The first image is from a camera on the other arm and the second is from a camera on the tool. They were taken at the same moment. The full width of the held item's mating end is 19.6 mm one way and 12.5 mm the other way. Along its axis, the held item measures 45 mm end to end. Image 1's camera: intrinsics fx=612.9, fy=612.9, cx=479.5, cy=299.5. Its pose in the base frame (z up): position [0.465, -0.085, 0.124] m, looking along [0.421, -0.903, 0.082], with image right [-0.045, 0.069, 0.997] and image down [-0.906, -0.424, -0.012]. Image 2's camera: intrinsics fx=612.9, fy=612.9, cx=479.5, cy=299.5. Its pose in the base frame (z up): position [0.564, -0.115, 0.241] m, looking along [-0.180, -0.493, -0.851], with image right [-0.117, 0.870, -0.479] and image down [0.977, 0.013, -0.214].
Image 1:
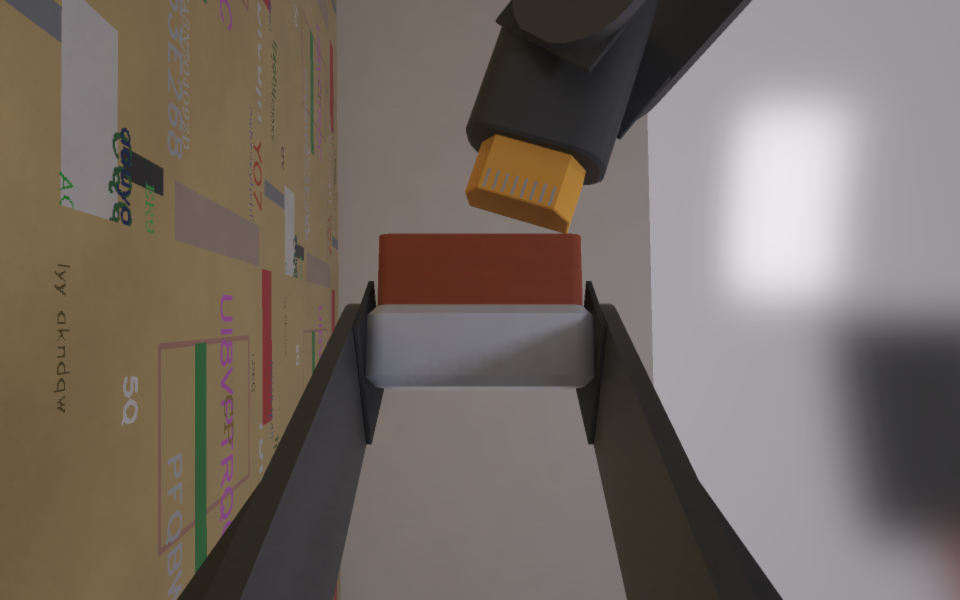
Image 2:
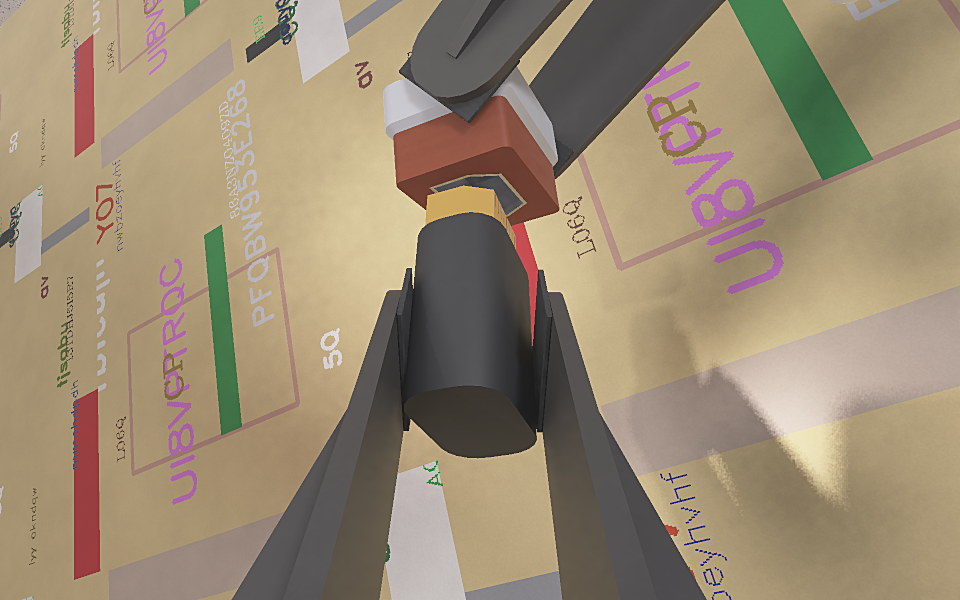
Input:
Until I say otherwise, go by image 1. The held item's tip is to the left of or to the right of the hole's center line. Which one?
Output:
right
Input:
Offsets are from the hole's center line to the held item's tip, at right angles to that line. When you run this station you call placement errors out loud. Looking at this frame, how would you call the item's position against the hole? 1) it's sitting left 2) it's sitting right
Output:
2
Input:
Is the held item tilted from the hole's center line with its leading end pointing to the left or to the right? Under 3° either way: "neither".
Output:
left
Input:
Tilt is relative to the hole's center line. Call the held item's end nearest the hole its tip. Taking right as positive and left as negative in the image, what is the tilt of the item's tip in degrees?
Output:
-18°
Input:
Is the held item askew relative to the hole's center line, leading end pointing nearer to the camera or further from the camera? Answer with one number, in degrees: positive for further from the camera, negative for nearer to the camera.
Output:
1
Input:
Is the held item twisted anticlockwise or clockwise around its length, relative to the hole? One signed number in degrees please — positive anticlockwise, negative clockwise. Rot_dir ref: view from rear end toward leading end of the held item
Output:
-5
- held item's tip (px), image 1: (516, 210)
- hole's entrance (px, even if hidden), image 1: (480, 253)
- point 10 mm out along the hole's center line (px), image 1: (480, 199)
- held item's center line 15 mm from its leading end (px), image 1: (541, 135)
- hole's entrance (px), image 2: (483, 198)
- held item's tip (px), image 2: (475, 220)
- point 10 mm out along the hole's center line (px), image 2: (488, 240)
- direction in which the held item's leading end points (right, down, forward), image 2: [0.00, -0.80, 0.59]
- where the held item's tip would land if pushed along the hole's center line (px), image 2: (471, 185)
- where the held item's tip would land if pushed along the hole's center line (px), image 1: (516, 252)
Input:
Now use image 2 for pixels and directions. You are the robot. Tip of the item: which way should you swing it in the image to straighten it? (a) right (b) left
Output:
b
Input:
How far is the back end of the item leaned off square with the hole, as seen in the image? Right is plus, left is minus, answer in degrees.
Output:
-5°
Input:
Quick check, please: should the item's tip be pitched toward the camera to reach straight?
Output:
Yes
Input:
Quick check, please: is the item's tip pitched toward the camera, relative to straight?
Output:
No
